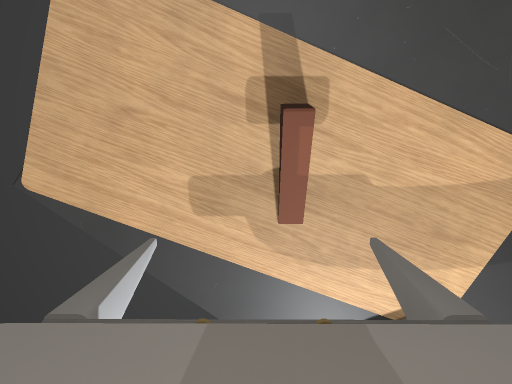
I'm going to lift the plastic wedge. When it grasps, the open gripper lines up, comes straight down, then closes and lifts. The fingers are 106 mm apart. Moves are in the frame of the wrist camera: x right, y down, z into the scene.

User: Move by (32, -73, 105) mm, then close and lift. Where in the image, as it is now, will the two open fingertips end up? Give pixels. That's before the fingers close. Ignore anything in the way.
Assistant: (234, 132) and (364, 131)

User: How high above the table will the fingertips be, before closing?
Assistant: 27 mm

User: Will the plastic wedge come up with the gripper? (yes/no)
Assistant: yes
